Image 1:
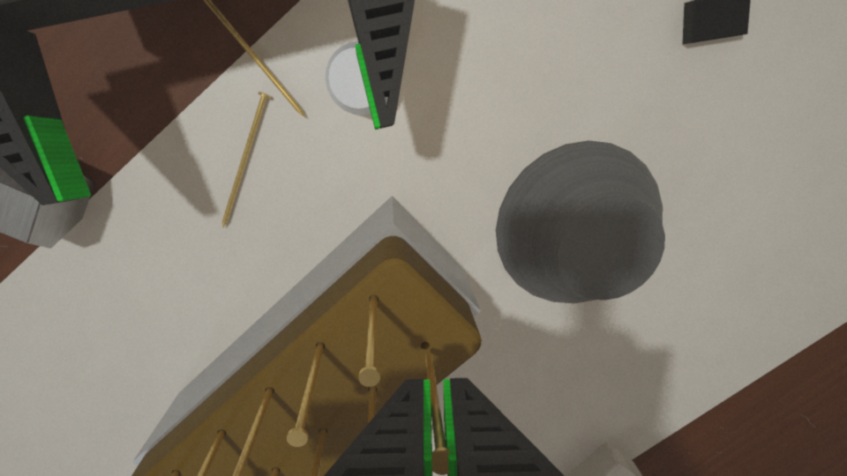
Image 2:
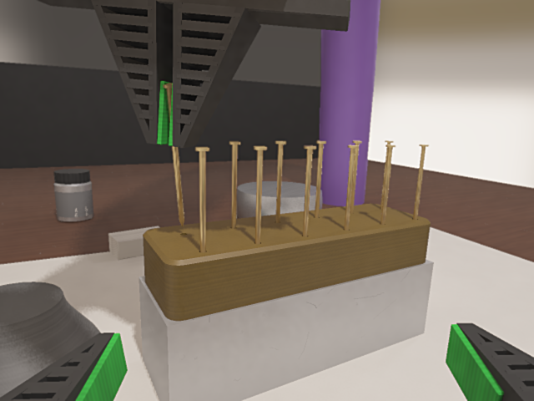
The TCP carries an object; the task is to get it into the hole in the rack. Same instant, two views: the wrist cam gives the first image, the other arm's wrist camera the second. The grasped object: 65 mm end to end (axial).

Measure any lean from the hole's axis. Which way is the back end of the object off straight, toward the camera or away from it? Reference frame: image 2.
Toward the camera, by 13.8°.
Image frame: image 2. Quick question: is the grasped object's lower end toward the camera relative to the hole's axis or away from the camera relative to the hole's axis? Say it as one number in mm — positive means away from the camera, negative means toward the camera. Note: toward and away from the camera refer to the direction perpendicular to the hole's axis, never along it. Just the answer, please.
+0.6
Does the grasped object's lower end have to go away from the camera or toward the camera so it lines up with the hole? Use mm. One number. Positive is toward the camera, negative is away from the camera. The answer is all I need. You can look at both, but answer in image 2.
+0.6
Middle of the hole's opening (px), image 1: (425, 345)
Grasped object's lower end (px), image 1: (428, 351)
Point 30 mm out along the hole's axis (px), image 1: (433, 403)
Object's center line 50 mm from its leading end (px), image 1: (437, 425)
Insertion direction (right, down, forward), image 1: [-0.08, -0.32, 0.94]
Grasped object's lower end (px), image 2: (182, 226)
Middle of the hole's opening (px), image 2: (183, 234)
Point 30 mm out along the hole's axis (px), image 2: (182, 170)
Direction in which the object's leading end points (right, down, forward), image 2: [-0.03, 0.89, 0.46]
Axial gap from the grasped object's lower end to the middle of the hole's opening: 3.4 mm
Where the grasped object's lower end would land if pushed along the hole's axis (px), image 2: (182, 233)
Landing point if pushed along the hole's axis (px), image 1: (427, 346)
